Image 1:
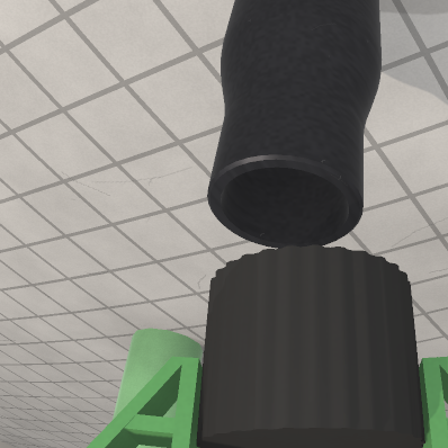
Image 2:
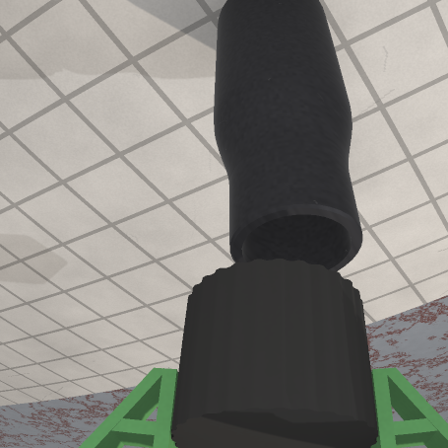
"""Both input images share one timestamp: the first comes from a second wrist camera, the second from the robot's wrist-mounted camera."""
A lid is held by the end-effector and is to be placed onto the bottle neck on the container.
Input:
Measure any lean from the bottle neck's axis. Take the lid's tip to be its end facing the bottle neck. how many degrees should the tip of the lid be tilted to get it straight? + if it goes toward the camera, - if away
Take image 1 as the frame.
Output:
-3°

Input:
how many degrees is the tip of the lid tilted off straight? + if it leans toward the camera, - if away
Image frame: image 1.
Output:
+3°

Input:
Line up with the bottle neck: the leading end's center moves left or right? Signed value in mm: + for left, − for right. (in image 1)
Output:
+5.4

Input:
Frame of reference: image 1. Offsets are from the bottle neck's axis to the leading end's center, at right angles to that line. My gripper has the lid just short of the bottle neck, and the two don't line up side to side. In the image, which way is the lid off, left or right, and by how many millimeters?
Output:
Right, 5.4 mm

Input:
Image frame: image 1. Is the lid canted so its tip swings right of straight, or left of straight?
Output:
Left

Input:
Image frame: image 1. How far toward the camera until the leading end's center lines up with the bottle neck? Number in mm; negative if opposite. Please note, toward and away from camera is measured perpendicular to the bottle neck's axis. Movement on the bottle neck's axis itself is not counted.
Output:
+1.5

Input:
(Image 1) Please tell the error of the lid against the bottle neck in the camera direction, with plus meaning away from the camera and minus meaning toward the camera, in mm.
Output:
+1.5 mm
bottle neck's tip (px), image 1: (284, 208)
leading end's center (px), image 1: (310, 293)
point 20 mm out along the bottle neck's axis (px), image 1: (272, 313)
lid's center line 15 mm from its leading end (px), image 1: (310, 383)
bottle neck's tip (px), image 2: (297, 249)
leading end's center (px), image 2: (275, 311)
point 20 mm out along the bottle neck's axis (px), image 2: (307, 339)
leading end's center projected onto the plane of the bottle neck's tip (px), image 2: (270, 244)
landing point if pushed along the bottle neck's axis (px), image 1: (315, 216)

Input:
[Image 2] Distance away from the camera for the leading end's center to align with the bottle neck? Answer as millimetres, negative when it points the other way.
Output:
+2.2

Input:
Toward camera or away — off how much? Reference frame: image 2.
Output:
2.2 mm toward the camera.
